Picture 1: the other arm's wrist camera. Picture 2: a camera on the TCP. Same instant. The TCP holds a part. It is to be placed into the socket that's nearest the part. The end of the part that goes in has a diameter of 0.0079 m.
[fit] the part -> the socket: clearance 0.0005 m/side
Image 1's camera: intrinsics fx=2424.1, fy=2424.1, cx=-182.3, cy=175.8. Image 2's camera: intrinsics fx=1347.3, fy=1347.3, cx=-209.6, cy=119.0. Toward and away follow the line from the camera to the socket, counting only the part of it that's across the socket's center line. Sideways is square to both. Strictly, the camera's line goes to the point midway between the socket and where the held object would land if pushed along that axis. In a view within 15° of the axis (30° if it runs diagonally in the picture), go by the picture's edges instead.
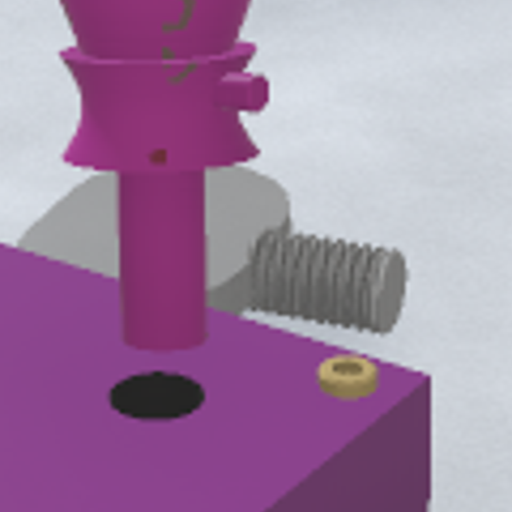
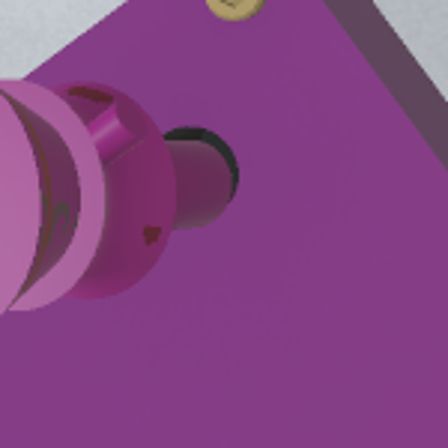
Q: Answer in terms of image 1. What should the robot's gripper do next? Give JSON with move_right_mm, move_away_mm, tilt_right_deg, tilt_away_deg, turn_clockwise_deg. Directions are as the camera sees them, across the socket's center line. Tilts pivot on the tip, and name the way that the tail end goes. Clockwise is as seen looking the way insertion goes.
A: {"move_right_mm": -0.9, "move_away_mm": 2.3, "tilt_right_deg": -1, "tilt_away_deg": -14, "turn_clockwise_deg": 0}
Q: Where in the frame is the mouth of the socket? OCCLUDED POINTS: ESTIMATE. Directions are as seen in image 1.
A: (156, 396)
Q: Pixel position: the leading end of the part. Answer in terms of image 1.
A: (164, 340)
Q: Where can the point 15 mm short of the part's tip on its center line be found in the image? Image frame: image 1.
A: (160, 179)
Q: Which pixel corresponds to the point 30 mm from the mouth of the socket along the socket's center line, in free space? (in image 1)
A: (144, 101)
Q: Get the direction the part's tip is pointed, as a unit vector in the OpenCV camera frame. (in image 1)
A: [0.05, 0.98, 0.18]
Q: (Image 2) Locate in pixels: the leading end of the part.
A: (193, 183)
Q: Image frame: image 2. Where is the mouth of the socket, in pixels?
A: (191, 172)
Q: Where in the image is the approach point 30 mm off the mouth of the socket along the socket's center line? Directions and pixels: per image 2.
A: (68, 225)
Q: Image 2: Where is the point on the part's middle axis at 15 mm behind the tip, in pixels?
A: (96, 189)
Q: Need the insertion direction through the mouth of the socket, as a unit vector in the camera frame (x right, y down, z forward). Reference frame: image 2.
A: [0.56, -0.10, 0.82]
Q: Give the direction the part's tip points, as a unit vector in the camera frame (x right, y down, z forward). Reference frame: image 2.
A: [0.74, 0.00, 0.68]
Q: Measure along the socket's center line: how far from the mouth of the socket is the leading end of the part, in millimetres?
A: 7 mm
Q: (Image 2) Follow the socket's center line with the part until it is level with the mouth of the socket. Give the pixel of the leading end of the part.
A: (217, 172)
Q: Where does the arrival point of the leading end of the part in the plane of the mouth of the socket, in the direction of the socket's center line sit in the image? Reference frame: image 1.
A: (167, 408)
